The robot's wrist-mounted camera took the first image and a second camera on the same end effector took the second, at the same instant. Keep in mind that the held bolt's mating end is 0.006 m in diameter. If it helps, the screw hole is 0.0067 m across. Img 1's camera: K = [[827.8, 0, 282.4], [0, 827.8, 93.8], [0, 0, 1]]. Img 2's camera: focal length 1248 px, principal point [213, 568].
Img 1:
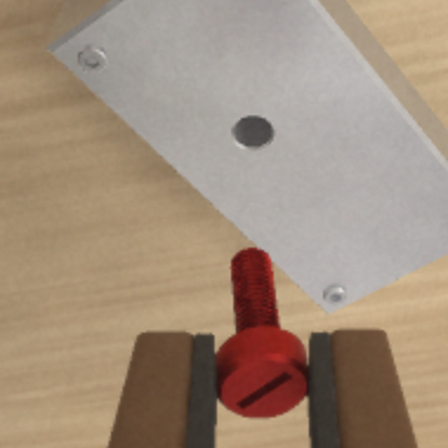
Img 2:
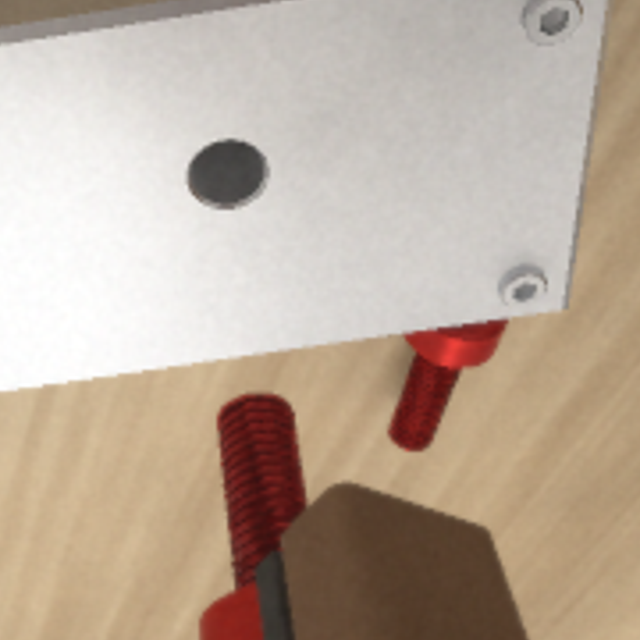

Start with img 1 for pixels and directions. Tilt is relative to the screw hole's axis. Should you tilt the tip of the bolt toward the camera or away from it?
toward

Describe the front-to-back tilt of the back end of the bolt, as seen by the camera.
Leaning toward the camera

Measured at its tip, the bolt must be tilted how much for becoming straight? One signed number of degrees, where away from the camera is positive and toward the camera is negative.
-3°

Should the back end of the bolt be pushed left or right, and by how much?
Left, 4°

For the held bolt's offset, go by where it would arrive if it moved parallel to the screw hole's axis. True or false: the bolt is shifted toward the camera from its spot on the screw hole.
False

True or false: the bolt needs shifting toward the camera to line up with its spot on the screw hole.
True
